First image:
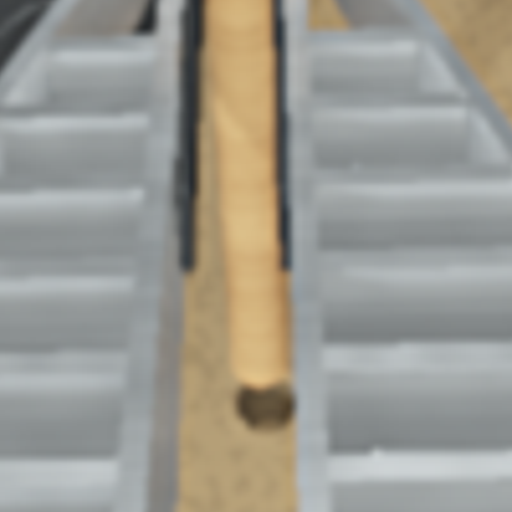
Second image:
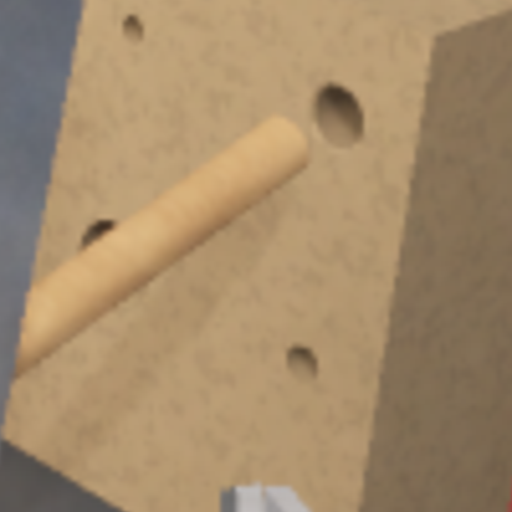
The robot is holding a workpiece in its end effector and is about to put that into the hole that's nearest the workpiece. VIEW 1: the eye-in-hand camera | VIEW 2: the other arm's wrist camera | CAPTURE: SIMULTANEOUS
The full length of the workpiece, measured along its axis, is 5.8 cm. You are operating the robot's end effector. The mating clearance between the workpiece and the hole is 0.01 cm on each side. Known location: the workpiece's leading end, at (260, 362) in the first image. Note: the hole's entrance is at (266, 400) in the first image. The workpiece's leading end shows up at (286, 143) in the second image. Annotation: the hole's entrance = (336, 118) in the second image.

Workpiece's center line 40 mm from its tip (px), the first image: (242, 31)
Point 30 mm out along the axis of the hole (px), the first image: (249, 248)
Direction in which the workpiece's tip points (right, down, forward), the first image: [0.06, 0.85, 0.53]
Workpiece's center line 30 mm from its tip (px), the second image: (50, 314)
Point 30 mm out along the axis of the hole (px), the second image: (109, 203)
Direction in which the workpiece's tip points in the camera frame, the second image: [0.72, -0.55, 0.43]
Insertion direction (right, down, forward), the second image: [0.72, -0.33, 0.61]
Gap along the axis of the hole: 7 mm
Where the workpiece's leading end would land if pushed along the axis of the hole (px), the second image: (336, 124)
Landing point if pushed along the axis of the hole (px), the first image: (264, 395)
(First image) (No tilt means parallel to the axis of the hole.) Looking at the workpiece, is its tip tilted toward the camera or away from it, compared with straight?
toward
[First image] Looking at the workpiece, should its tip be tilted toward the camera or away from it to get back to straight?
away
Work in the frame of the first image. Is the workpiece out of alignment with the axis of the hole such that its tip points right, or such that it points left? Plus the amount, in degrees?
Left, 2°
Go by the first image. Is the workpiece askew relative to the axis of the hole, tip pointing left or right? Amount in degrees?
Left, 2°
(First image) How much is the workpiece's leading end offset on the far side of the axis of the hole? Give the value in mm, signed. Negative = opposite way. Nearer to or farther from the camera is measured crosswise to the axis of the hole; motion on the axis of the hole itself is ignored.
1
